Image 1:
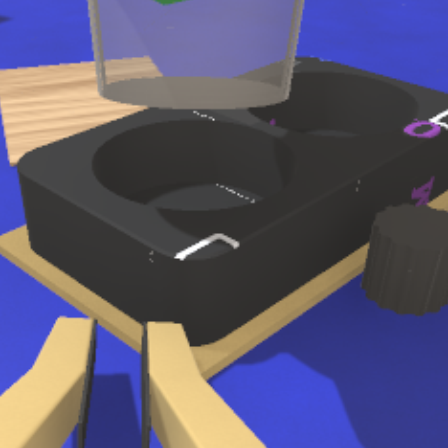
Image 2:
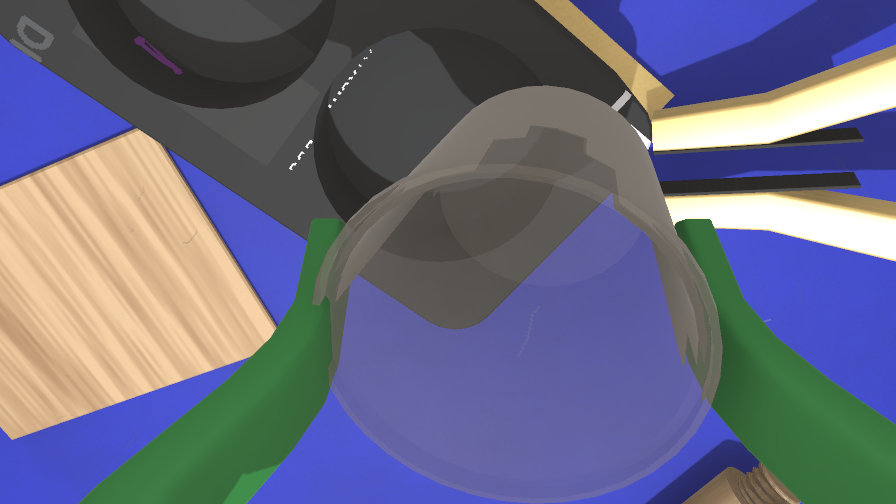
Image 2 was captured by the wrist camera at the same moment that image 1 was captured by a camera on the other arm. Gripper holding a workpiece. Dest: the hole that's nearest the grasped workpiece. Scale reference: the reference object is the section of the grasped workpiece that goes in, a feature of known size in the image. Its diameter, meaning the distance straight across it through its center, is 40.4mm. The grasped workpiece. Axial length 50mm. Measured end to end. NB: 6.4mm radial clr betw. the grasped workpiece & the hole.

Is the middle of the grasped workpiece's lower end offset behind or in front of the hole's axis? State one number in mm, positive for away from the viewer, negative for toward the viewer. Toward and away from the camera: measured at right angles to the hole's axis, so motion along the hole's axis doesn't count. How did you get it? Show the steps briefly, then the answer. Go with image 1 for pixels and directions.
Image 1: leading end at (193, 93), hole at (194, 159)
Image 2: leading end at (542, 193), hole at (437, 154)
Let g be the gap along the axis, d the offset away from image 1's camera, and s the offset to the right in image 1
s ≈ -0.4 mm
In image 1 it looks 13.8 mm out along the axis: 0.9 g + 0.43 d = 13.8
In image 2 it looks 19.6 mm across the axis (right is positive): -0.99 d - 0.14 s = 19.6
Solving: g = 24.8 mm, d = -19.7 mm
Final answer: -19.7

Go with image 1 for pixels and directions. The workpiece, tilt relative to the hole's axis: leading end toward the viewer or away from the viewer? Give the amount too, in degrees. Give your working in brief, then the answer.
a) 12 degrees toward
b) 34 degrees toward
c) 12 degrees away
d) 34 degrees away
If it were straight, the workpiece would be seen about 70° from end-on
It's seen about 82° from end-on
Its tail end leans 82 - 70 = 12° away from the viewer, so its leading end points toward the viewer
Final answer: a

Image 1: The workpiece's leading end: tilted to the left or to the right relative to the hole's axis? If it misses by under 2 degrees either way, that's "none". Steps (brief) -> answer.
Leading end at (193, 93)
10 mm back along its center line: (194, 42)
If it were straight, that would be at (193, 44)
The difference has a component of 0.8 px to the right
At about 4.86 px/mm, that's 0.8 / 4.86 = 0.2 mm
Its tail end leans asin(0.2 / 10) = 1° that way, so its leading end points to the left
Final answer: none
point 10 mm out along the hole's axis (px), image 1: (194, 122)
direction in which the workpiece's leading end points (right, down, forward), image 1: [-0.01, 0.89, 0.46]
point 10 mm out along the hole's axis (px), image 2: (436, 172)
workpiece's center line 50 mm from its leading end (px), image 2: (505, 355)
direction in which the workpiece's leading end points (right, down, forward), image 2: [0.20, -0.47, 0.86]
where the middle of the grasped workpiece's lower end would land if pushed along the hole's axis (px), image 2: (529, 146)
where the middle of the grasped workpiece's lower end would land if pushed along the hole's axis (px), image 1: (192, 196)
